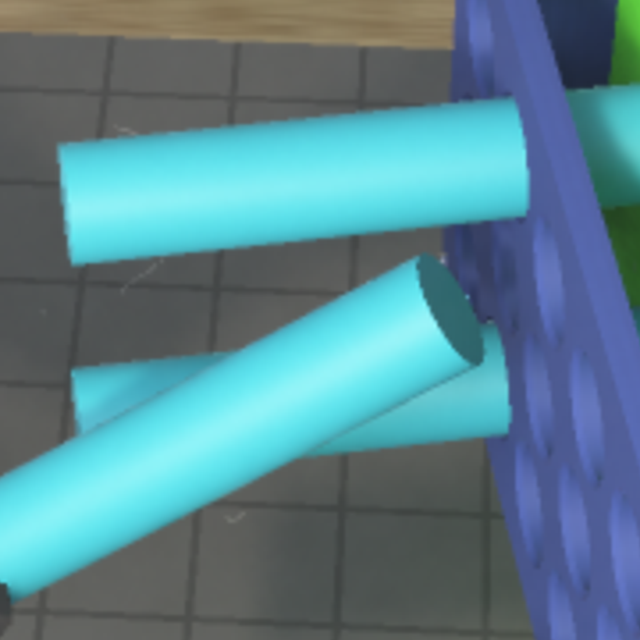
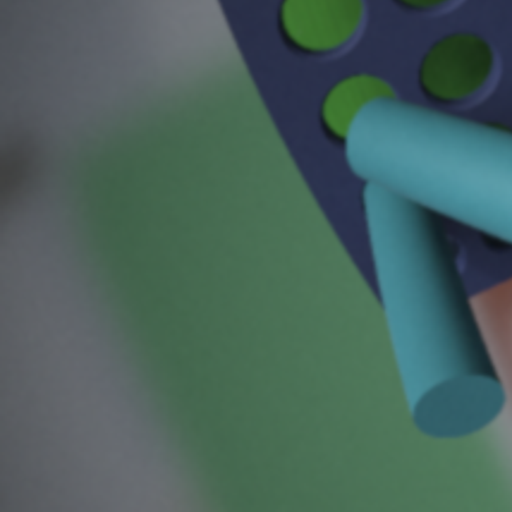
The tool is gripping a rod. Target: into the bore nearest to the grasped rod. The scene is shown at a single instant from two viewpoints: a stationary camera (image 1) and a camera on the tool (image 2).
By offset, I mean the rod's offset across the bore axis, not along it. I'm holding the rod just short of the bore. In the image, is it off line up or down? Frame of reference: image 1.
down
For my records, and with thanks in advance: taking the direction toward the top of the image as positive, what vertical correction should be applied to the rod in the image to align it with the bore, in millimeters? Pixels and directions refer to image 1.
+2.7 mm
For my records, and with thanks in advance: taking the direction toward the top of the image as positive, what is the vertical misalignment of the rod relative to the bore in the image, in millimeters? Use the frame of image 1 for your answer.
-2.7 mm
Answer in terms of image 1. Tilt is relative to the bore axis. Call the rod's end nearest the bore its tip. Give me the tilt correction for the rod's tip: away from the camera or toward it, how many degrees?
Away from the camera, 28.3°
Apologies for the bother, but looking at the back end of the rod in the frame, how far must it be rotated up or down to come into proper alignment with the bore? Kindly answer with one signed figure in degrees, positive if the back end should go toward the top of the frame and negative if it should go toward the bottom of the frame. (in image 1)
+20.2°
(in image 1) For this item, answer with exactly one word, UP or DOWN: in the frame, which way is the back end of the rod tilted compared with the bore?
DOWN
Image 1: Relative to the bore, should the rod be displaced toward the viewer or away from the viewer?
Toward the viewer
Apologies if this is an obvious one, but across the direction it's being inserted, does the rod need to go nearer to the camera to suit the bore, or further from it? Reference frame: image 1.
nearer
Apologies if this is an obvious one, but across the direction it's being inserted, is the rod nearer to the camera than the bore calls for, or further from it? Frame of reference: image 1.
further
